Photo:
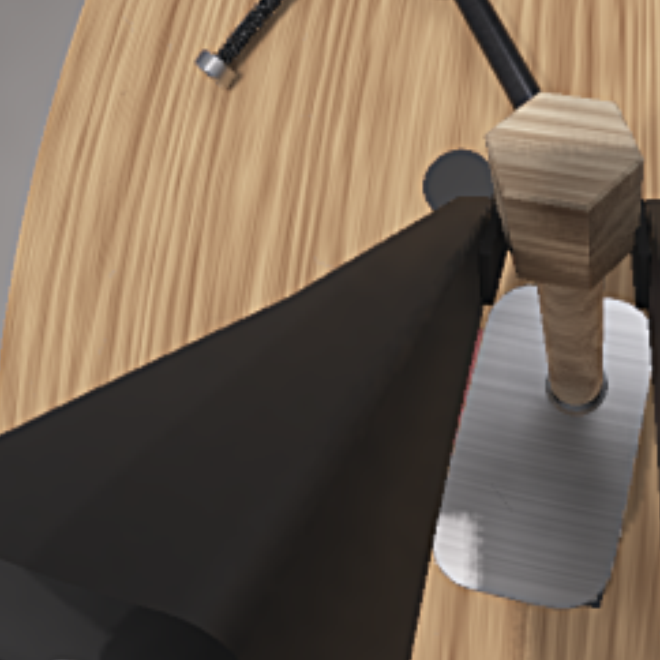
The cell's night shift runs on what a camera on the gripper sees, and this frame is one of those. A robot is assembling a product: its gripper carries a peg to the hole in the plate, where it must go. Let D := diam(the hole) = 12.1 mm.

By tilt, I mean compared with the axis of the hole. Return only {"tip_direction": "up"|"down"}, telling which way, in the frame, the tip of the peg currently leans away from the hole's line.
{"tip_direction": "down"}
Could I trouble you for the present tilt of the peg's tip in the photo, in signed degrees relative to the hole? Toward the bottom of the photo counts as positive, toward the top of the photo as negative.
+10°
